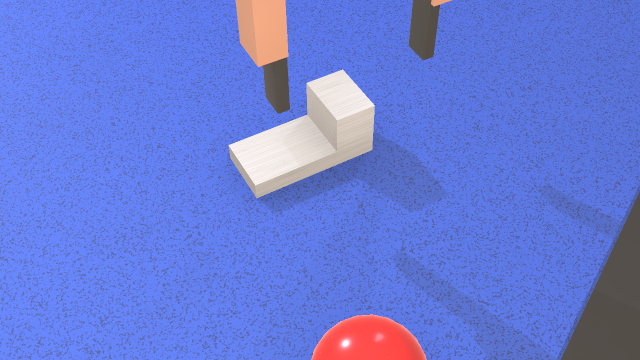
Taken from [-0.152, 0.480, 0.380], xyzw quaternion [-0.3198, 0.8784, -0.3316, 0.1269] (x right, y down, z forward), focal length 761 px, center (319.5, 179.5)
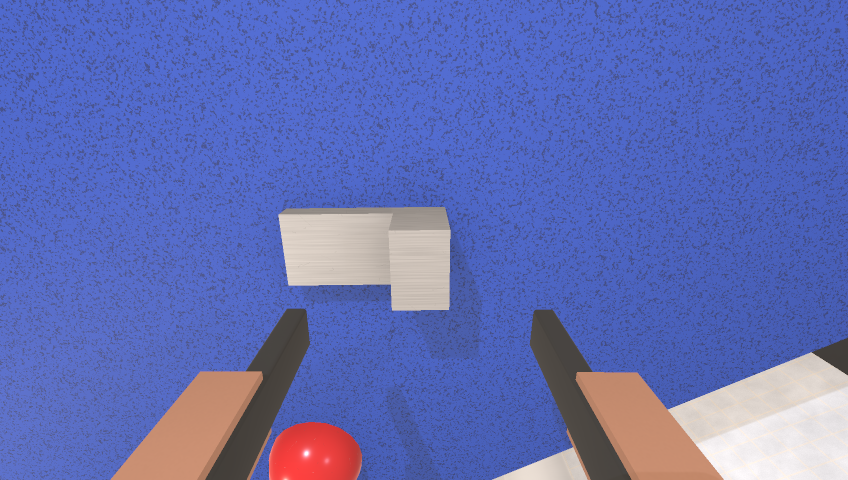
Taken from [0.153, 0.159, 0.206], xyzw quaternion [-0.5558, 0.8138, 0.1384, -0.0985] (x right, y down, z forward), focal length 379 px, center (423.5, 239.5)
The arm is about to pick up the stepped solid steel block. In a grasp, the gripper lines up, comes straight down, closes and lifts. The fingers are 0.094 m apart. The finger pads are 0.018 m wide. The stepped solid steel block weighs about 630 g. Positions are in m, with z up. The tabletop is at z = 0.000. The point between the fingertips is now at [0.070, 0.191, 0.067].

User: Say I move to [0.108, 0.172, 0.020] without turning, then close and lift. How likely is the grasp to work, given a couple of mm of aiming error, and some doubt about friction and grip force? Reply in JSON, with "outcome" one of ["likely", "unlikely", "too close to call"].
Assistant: {"outcome": "too close to call"}

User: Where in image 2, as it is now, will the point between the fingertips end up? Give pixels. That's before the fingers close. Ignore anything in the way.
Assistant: [429, 202]

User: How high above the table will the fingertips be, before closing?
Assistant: 0.020 m

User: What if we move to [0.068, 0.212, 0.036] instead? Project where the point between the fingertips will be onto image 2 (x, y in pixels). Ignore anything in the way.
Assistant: [384, 310]
